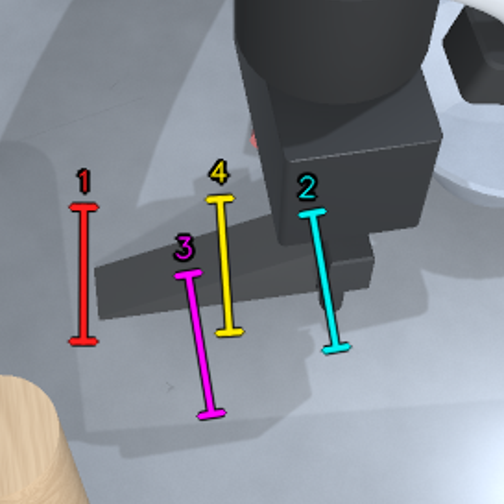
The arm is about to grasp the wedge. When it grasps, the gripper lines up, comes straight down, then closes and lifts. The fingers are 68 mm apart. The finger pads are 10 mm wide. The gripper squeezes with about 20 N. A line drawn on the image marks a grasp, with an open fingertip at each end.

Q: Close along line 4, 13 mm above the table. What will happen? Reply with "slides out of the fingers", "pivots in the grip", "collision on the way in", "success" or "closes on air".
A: success
